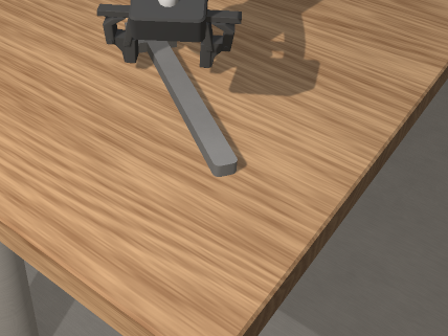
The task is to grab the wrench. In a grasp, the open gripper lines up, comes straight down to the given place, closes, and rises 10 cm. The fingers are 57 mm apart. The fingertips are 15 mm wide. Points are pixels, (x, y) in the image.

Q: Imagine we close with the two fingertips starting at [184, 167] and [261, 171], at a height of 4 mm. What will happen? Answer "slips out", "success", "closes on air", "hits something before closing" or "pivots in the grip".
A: pivots in the grip
